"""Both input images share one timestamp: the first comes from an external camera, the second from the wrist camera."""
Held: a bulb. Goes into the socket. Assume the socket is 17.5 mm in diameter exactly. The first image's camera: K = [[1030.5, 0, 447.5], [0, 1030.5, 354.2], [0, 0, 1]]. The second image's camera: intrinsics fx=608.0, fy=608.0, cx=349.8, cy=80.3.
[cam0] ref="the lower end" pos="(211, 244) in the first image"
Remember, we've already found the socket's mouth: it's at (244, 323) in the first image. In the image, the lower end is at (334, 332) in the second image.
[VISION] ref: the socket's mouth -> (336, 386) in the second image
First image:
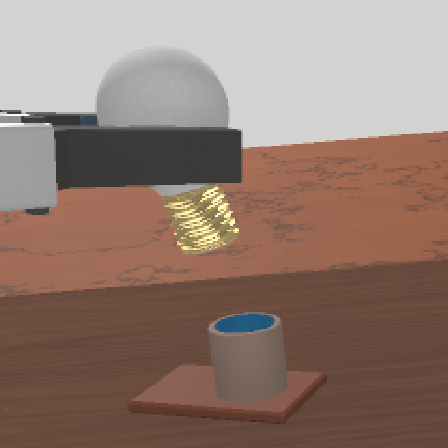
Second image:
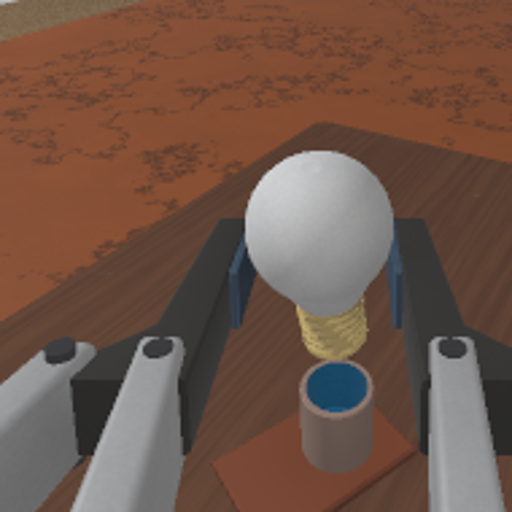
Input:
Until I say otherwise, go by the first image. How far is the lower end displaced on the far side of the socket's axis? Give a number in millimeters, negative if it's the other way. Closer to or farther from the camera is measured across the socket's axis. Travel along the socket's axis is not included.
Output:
-2.8
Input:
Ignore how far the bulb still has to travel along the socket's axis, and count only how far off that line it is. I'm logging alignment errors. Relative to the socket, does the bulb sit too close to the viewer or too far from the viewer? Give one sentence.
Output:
It sits too close to the viewer.
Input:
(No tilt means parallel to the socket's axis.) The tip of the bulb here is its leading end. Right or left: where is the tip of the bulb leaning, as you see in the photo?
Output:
right
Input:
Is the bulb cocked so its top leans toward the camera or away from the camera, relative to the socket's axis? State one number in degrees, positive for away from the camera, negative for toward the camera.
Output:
-1
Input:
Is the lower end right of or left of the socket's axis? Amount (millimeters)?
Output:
left, 6.4 mm
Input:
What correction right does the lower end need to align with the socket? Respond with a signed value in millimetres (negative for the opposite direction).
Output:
6.4
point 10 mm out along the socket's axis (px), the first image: (240, 290)
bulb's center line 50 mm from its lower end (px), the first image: (145, 62)
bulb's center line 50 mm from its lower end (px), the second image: (313, 180)
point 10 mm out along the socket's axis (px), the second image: (336, 357)
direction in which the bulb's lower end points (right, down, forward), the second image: [0.08, 0.86, 0.50]
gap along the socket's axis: 24.7 mm
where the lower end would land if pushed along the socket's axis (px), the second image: (335, 407)
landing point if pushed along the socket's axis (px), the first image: (221, 329)
